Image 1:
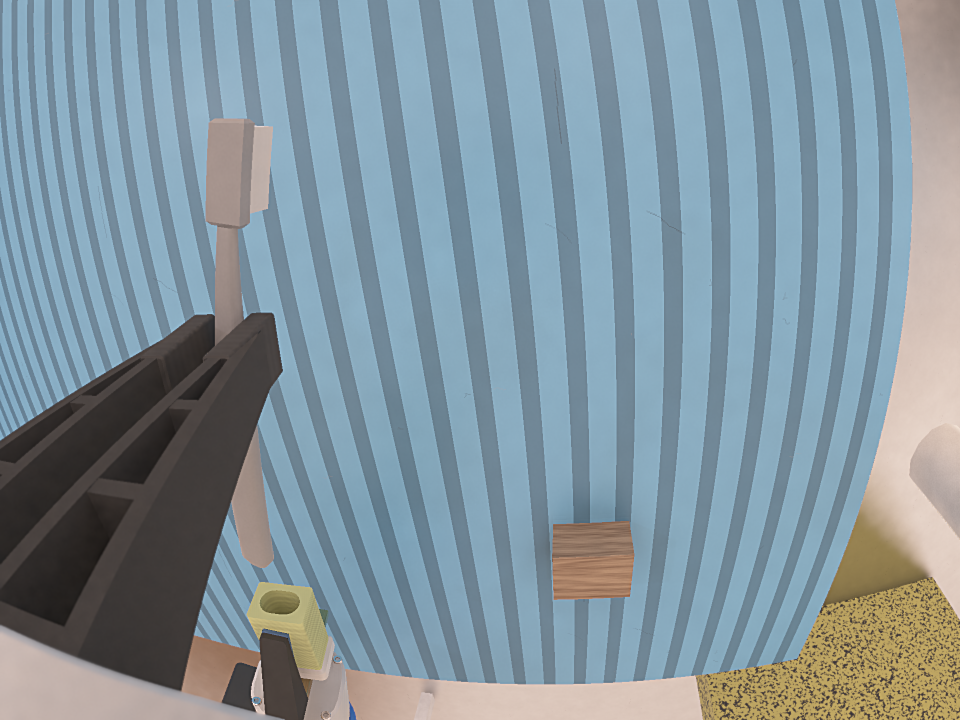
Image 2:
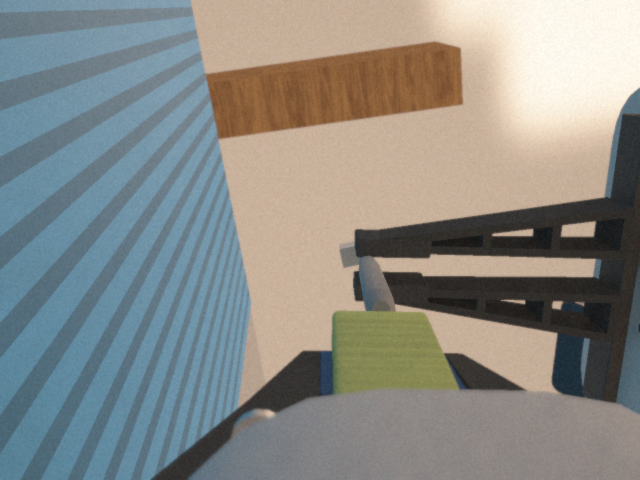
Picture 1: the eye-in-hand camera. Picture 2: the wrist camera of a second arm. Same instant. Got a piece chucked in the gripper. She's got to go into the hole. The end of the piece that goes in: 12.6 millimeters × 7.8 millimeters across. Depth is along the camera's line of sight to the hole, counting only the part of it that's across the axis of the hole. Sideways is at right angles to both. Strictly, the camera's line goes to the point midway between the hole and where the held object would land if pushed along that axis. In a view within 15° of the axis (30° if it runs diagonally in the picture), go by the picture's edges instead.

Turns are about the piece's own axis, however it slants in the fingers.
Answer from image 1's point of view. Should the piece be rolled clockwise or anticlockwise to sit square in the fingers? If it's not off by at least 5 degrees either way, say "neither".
anticlockwise

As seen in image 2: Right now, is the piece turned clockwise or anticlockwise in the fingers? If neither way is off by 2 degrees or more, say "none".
anticlockwise

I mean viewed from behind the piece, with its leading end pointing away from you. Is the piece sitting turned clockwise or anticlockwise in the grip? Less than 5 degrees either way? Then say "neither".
clockwise
